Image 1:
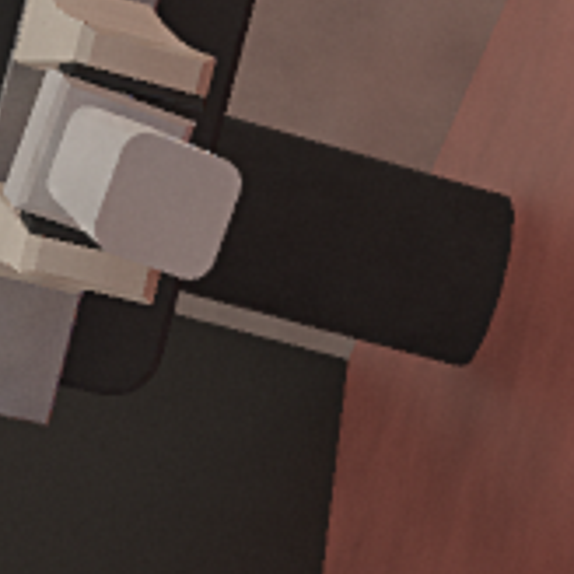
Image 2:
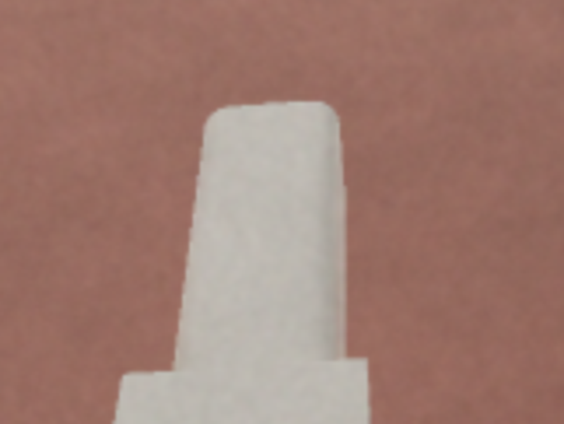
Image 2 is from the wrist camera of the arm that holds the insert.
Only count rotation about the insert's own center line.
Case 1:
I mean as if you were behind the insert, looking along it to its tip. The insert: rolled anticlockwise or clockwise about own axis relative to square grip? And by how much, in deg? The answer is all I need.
anticlockwise, 5°
